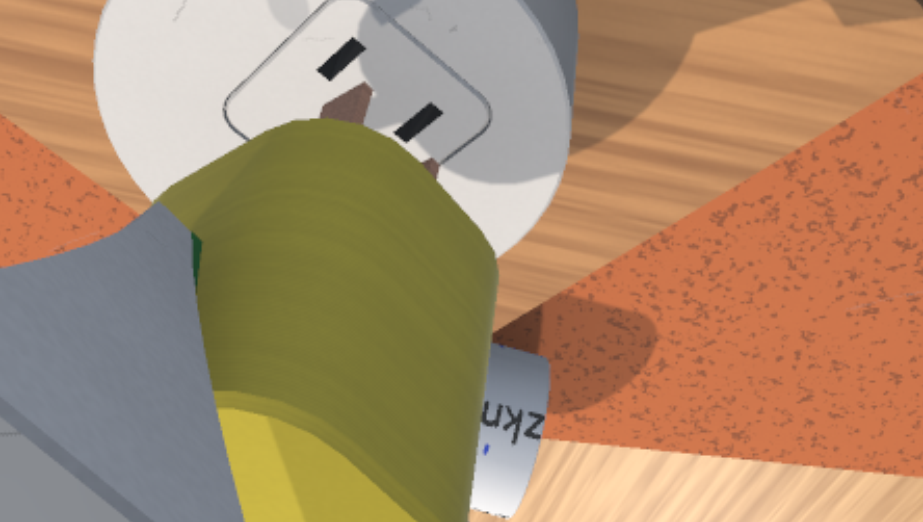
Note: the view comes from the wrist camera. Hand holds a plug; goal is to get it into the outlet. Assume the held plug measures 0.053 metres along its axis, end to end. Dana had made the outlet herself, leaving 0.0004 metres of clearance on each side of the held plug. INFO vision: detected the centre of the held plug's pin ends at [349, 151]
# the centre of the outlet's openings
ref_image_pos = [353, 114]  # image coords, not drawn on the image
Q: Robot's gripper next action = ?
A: Turn the plug 10° counterclockwise, as seen from its tail end. Move the plug 0.9 mm left and 1.0 mm farther from the camera. Then guide it straight in.
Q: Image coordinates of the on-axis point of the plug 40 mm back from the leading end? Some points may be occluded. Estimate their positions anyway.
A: [268, 417]
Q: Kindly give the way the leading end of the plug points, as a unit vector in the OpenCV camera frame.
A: [0.20, -0.65, 0.74]
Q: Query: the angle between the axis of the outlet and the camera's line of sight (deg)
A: 38°
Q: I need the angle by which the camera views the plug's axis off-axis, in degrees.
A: 40°
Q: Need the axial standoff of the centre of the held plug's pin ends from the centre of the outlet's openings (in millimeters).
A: 8.3 mm
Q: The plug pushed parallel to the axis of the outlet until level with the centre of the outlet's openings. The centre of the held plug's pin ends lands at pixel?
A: [362, 110]
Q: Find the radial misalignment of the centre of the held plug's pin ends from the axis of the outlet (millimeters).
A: 1.3 mm
